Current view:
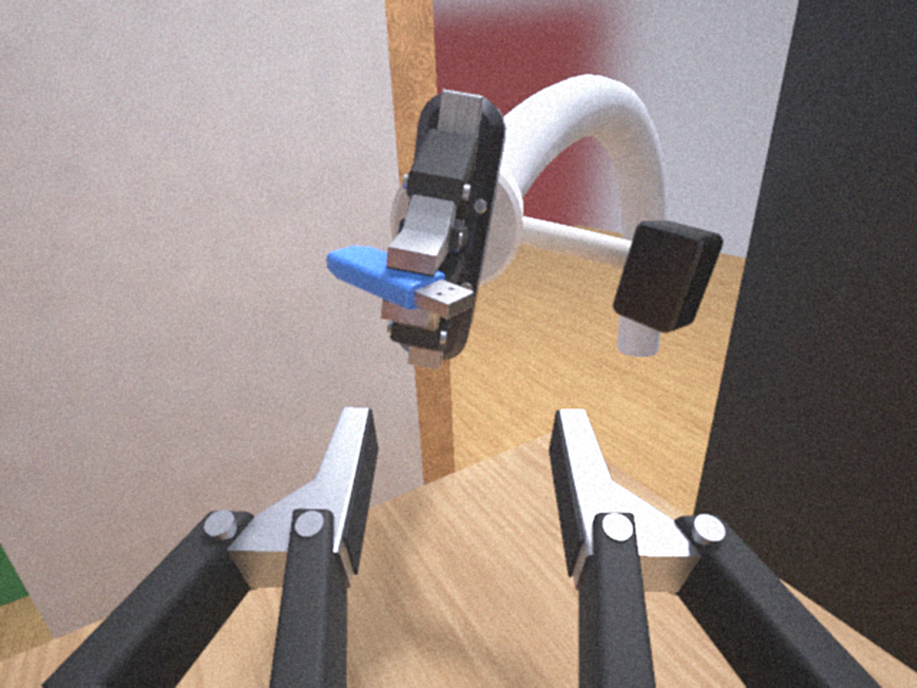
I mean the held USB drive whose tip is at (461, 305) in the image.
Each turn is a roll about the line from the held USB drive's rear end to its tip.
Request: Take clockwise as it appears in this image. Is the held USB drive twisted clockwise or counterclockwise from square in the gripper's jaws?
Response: counterclockwise

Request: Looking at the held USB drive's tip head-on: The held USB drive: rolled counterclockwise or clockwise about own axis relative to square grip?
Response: counterclockwise
